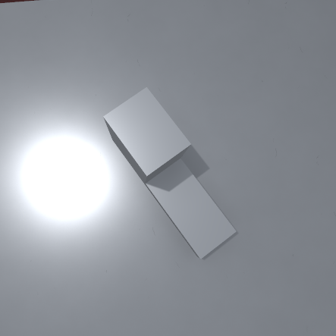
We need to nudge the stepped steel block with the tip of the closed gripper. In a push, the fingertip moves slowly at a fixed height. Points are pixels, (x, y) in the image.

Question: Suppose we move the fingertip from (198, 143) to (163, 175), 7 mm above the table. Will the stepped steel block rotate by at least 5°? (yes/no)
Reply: yes
